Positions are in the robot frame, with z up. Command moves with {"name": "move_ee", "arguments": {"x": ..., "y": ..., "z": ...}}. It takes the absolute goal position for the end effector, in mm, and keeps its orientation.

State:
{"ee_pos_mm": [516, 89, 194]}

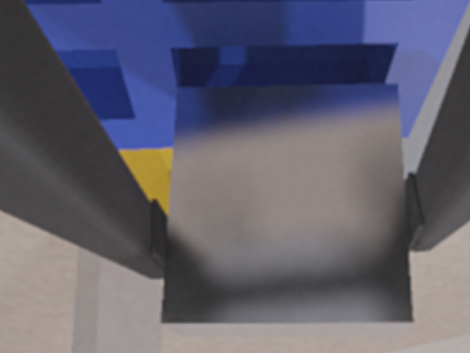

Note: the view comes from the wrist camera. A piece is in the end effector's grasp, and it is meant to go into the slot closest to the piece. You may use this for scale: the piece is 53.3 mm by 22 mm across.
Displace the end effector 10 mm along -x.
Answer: {"name": "move_ee", "arguments": {"x": 506, "y": 89, "z": 194}}
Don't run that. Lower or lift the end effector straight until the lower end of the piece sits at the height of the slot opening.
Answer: {"name": "move_ee", "arguments": {"x": 516, "y": 89, "z": 183}}
